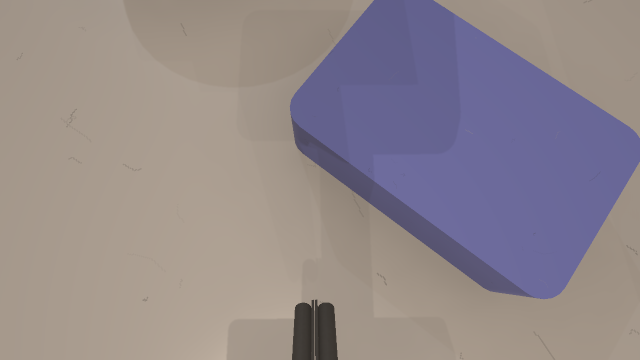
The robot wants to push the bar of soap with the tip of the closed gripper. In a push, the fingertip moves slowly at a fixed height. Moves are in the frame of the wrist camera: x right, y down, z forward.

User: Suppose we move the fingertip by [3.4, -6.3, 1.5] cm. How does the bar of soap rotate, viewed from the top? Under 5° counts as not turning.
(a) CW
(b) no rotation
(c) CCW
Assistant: a

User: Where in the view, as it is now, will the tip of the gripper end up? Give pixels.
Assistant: [427, 104]

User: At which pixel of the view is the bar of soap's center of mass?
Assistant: [449, 141]

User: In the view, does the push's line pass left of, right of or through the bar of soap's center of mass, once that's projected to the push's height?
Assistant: Left of it
